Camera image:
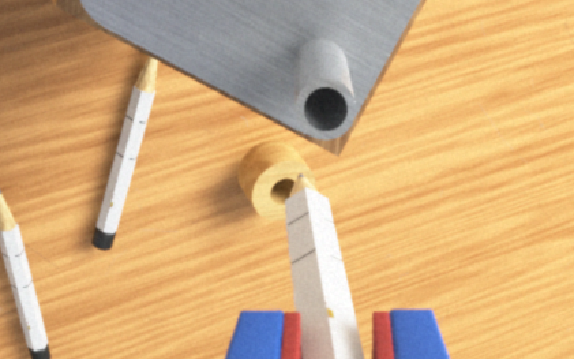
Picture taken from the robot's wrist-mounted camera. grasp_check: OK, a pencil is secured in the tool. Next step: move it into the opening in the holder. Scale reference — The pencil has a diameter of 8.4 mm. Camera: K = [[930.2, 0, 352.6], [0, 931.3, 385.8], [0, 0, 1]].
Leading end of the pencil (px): (300, 175)
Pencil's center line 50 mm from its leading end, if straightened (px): (304, 293)
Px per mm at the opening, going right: 4.9
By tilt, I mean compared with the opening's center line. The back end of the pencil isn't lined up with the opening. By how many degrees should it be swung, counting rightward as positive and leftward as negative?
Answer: -2°
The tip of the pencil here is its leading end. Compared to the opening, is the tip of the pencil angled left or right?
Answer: Left.
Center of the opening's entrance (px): (325, 109)
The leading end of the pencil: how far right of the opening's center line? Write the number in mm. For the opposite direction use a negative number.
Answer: -5.9
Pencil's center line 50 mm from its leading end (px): (318, 285)
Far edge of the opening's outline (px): (327, 131)
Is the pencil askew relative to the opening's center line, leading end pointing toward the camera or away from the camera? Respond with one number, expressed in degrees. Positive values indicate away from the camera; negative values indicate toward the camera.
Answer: 1
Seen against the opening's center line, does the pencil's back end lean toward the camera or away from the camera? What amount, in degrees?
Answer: Toward, 1 degree
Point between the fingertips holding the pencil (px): (336, 342)
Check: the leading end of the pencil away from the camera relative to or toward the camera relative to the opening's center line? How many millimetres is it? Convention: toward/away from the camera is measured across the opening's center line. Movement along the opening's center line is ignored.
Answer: Away, 5.9 mm
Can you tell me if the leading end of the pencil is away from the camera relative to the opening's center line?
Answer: Yes
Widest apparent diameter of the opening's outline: 44 px
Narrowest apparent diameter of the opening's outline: 43 px
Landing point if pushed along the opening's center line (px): (299, 139)
